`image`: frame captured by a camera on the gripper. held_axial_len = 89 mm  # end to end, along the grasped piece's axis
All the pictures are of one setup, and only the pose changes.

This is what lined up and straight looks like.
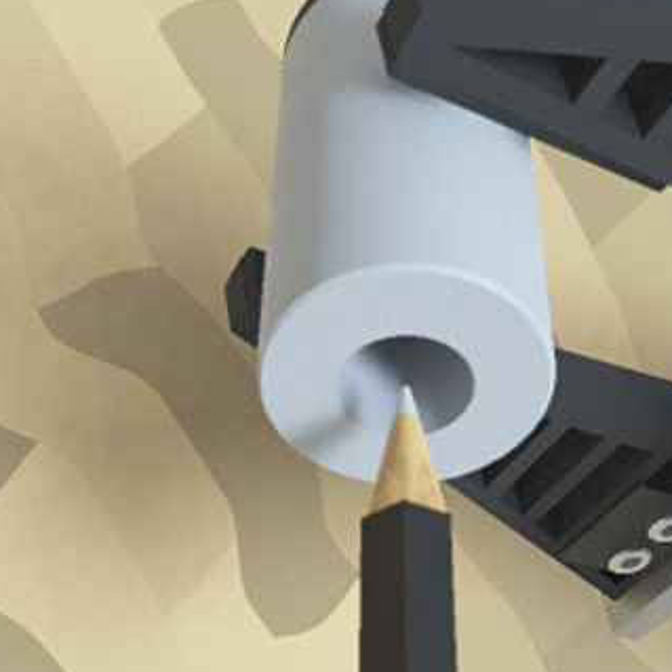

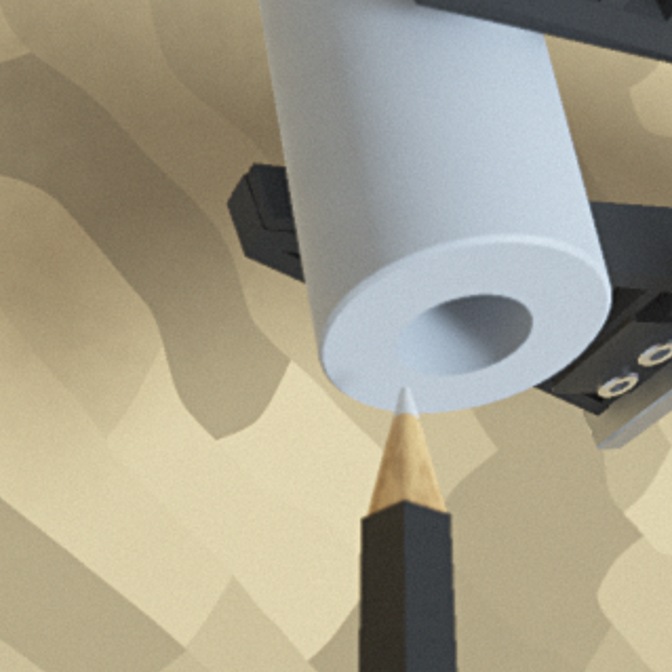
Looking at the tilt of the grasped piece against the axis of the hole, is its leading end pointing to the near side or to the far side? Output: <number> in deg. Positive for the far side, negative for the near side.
16
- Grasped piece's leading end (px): x=405, y=390
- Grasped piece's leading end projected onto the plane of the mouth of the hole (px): x=397, y=350

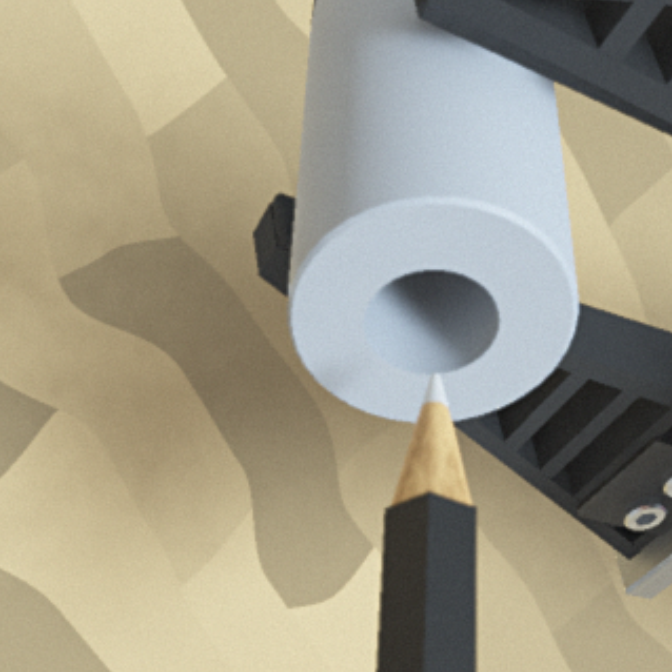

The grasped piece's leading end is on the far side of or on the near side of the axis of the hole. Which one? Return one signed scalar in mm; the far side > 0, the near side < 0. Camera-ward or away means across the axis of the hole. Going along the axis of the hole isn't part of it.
-0.6

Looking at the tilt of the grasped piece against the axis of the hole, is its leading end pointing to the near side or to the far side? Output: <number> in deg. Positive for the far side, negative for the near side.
-1
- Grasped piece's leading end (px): x=435, y=376
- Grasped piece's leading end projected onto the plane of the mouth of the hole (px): x=434, y=318

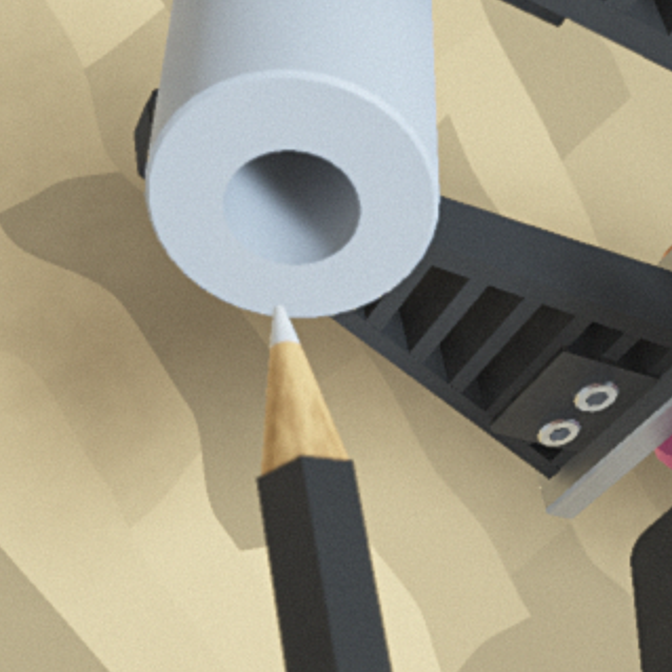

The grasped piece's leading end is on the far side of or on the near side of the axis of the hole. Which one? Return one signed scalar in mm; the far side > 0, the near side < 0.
-3.7

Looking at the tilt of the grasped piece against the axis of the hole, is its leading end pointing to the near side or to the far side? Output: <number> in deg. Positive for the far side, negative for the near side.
-8
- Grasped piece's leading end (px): x=278, y=309
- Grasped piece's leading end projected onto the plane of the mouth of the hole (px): x=287, y=172

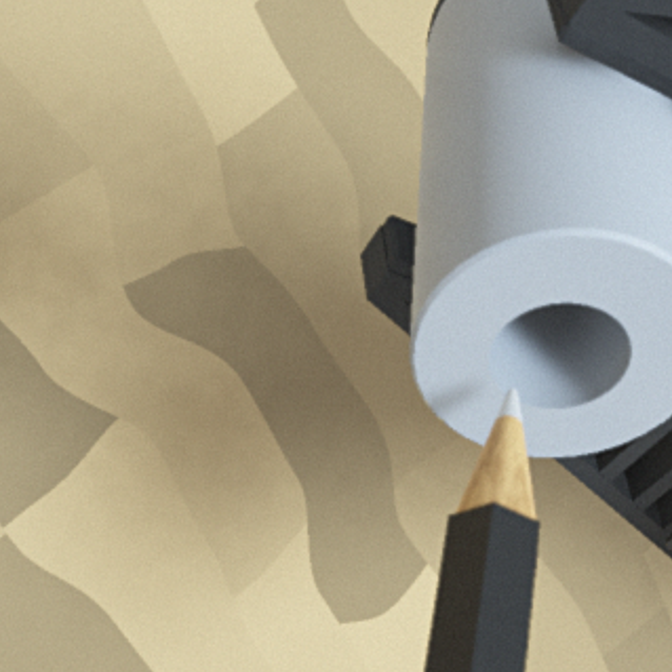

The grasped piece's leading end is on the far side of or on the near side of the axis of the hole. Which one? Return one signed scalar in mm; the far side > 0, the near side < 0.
0.8
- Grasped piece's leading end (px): x=512, y=392
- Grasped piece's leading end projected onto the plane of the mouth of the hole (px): x=512, y=368

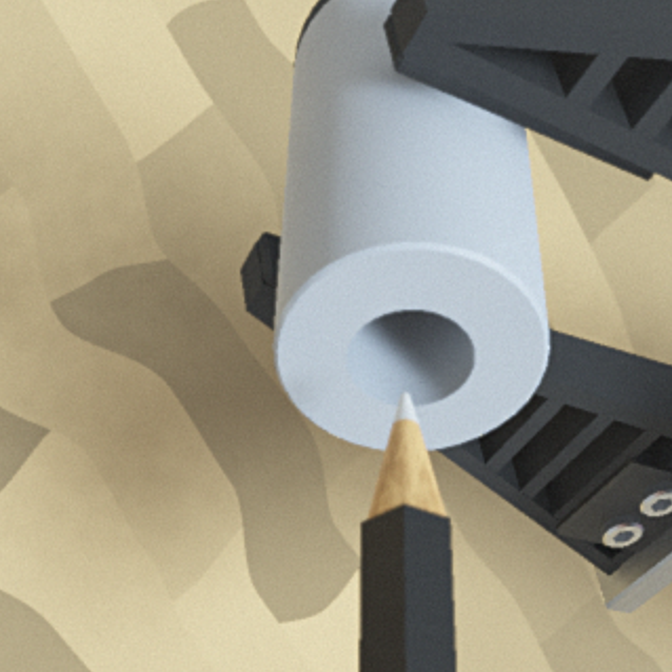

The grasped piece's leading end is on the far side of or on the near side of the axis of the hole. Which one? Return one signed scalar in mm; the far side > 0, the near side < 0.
-3.6

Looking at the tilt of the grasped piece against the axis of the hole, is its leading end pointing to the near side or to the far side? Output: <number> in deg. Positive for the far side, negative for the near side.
1
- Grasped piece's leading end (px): x=404, y=396
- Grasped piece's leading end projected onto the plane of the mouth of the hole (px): x=403, y=329

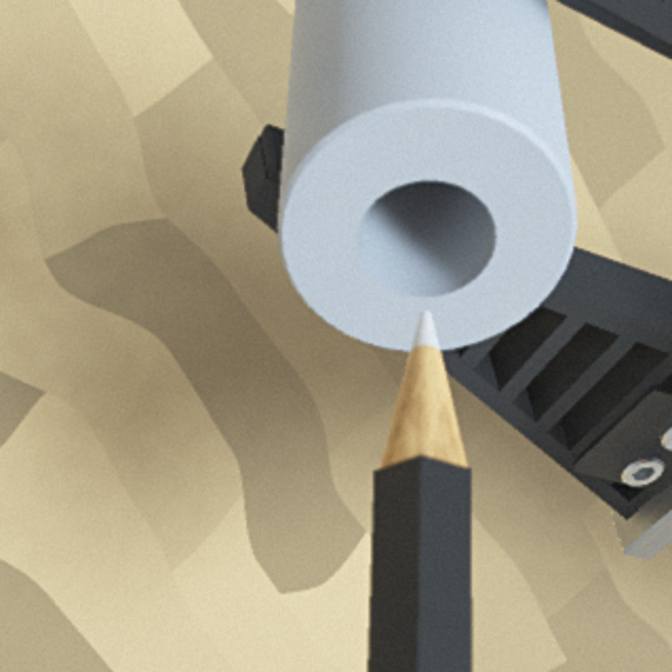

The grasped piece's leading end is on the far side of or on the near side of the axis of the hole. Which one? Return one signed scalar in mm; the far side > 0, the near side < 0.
-2.3

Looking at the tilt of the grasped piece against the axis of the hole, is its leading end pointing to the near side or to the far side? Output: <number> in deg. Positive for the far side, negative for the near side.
-9
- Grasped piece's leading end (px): x=425, y=314
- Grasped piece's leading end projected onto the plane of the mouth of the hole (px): x=422, y=218

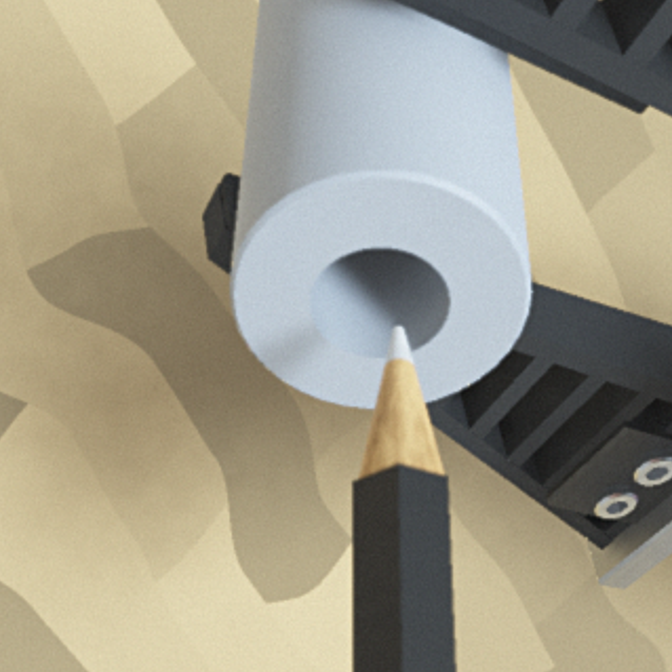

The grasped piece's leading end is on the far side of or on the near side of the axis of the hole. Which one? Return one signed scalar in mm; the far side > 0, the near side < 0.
-2.7

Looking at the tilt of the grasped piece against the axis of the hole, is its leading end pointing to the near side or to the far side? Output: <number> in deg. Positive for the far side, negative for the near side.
-7
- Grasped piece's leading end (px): x=398, y=329
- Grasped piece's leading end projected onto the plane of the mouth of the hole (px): x=397, y=278
